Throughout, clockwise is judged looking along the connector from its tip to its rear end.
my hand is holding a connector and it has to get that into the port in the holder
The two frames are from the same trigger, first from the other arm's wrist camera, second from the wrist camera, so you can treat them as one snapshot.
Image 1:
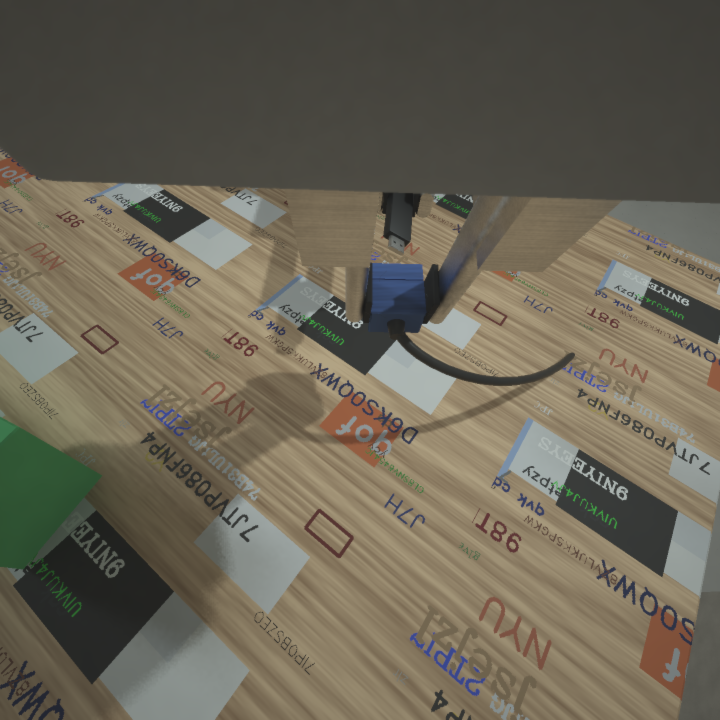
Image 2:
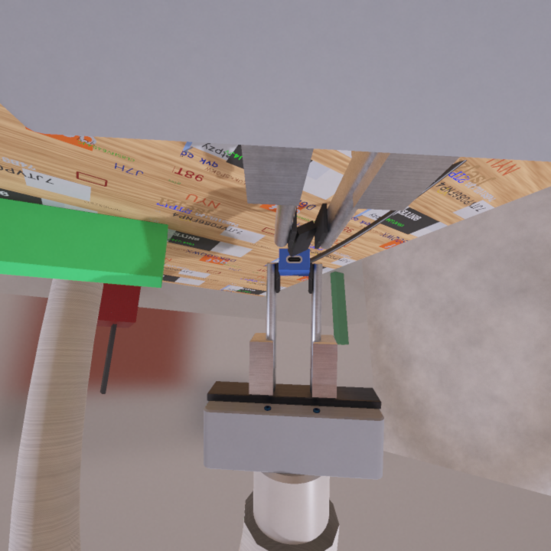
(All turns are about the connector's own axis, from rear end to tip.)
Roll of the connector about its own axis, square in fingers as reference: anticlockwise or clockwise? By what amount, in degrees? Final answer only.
28 degrees clockwise
